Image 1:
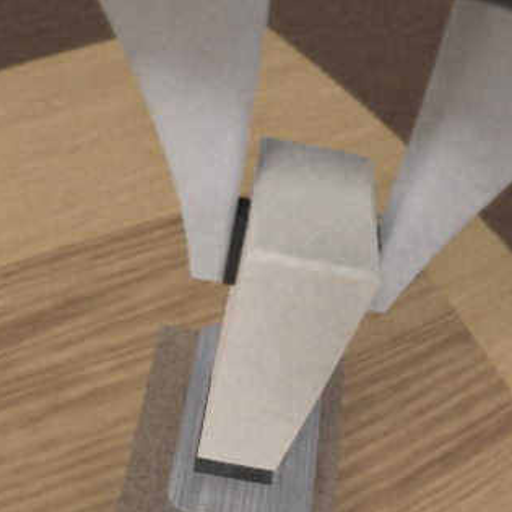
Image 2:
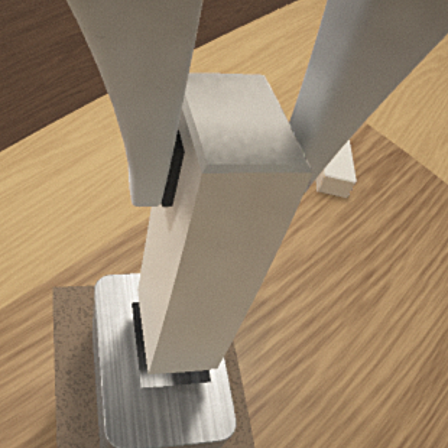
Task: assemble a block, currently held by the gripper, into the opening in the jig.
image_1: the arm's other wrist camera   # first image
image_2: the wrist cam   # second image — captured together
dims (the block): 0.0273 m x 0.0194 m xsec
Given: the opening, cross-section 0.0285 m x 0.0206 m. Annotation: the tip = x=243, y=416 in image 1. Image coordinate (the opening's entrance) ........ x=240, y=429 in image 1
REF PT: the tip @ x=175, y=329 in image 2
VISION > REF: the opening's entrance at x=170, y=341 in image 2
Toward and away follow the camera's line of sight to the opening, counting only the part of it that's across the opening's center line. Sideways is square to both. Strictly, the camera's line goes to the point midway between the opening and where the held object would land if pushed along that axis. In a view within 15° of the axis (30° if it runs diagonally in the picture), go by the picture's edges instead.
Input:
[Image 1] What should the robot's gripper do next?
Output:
It's lined up and straight, so guide it straight in.
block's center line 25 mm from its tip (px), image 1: x=260, y=368
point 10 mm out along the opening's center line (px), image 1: x=246, y=413
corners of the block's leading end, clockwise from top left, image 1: x=217, y=367, x=281, y=379, x=270, y=467, x=201, y=455
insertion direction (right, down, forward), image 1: [0.01, 0.55, 0.84]
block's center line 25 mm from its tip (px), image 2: x=191, y=281
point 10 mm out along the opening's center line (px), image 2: x=175, y=325
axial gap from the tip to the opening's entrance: 7.4 mm
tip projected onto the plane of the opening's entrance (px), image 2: x=171, y=341
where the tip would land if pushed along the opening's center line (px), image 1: x=238, y=427
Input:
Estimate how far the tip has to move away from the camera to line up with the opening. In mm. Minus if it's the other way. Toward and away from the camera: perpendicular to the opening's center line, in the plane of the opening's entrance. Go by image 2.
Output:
0.0
